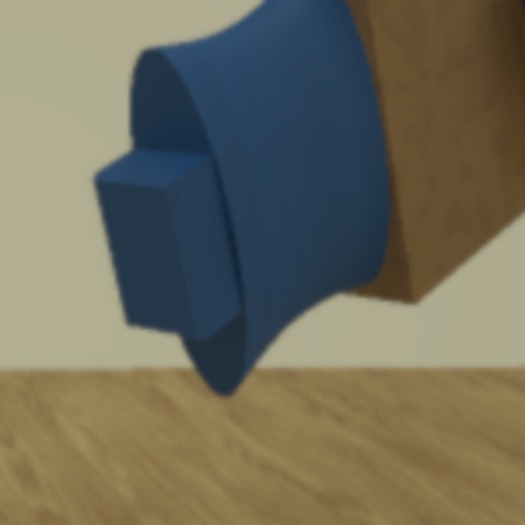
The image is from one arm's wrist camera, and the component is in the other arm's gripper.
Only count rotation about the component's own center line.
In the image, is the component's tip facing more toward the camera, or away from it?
toward

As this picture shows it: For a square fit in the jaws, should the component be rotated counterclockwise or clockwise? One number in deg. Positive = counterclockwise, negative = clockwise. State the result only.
+12

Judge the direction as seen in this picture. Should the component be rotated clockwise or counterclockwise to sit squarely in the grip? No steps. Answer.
counterclockwise
